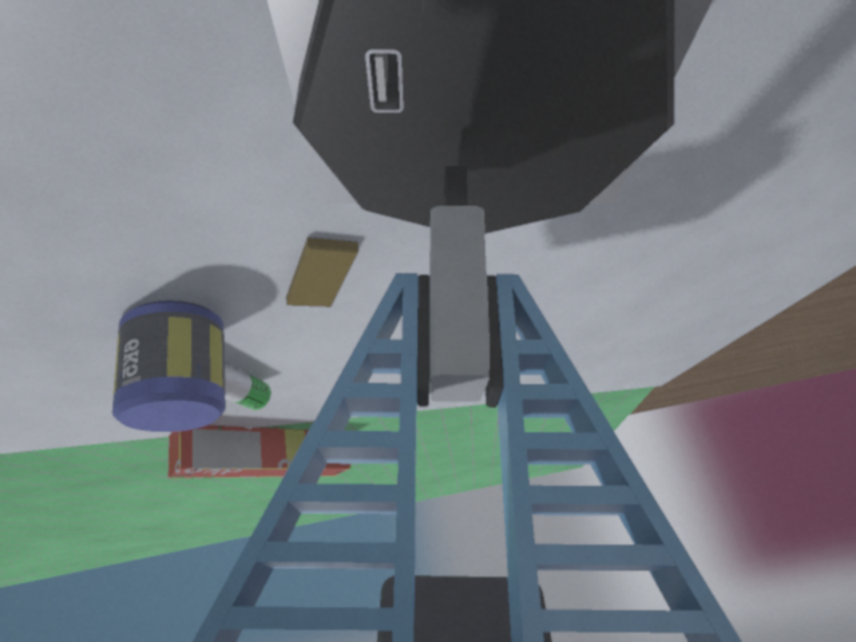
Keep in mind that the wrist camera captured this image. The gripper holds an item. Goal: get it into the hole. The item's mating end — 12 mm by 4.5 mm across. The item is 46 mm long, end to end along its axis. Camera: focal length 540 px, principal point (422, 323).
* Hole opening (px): (385, 83)
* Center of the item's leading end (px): (454, 183)
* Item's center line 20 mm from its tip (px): (455, 264)
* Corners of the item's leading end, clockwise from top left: (444, 164), (466, 164), (462, 200), (442, 200)
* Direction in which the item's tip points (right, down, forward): [0.01, -0.92, 0.39]

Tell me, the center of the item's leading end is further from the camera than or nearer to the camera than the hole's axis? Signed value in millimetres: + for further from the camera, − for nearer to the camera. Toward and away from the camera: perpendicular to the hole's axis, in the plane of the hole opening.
20

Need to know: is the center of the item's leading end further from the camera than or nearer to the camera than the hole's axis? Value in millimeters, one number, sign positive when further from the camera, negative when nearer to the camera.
20

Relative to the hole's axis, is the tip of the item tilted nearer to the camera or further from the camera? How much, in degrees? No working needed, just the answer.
3° nearer

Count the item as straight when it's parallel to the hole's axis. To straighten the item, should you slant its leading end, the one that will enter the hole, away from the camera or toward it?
away

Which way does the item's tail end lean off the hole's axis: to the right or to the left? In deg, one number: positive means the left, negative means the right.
0
